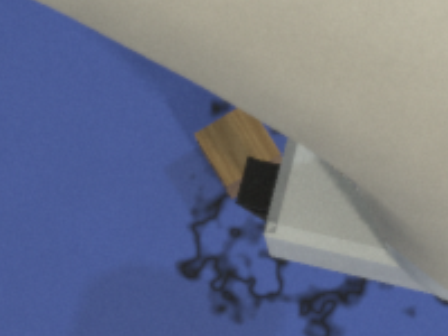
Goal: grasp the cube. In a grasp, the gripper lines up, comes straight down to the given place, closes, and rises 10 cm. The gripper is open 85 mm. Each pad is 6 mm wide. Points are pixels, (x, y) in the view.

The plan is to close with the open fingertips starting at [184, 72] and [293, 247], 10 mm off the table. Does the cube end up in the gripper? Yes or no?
Yes
